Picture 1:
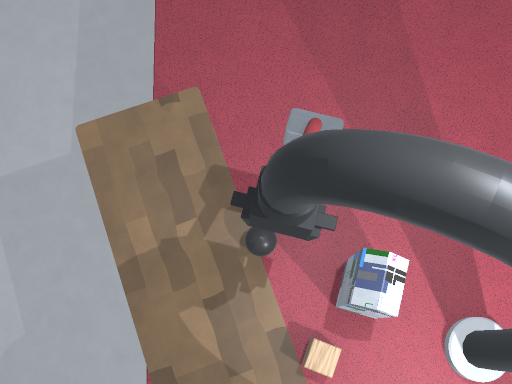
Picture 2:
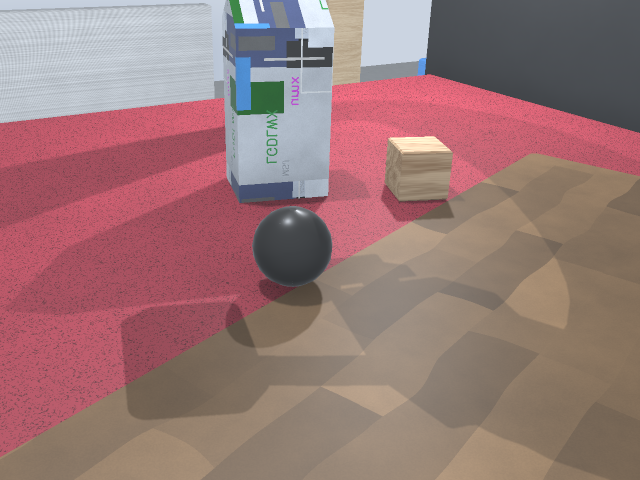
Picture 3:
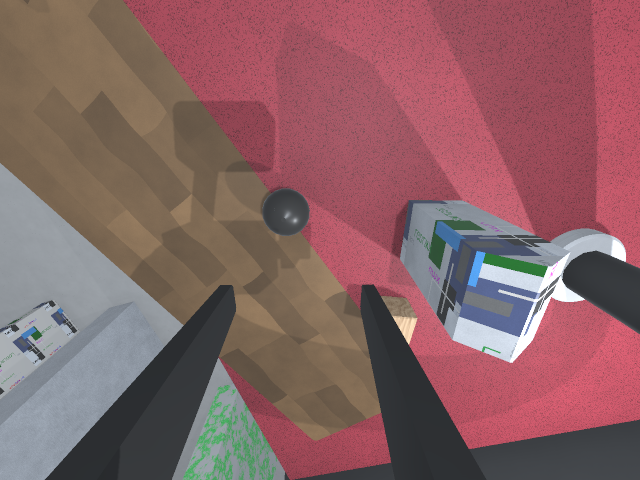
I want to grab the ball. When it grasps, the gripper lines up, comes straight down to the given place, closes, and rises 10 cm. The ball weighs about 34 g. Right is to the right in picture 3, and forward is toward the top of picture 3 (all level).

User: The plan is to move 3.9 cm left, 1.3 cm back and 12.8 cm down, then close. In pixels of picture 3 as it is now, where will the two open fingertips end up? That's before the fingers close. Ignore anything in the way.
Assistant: (234, 231) and (299, 230)

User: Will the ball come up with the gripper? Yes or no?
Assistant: No
